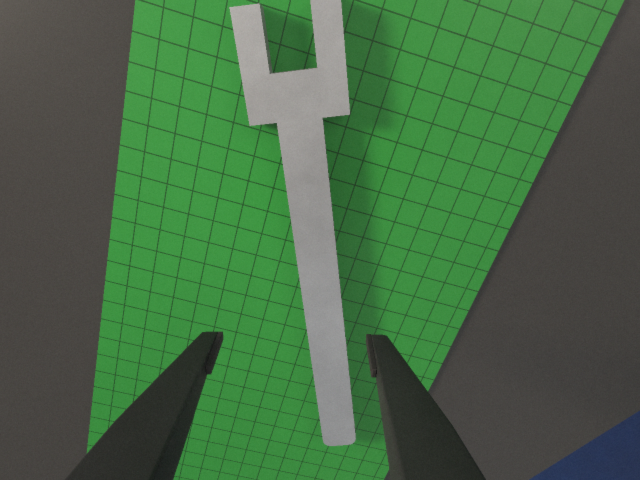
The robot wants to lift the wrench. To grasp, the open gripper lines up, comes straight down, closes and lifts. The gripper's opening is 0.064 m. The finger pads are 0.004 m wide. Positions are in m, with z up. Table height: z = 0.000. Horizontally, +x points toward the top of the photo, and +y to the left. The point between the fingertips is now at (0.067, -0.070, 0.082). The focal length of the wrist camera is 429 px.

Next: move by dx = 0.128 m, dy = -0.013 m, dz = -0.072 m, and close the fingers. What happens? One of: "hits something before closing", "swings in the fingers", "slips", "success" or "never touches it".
hits something before closing

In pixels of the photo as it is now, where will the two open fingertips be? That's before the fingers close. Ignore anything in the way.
(257, 27) and (389, 30)
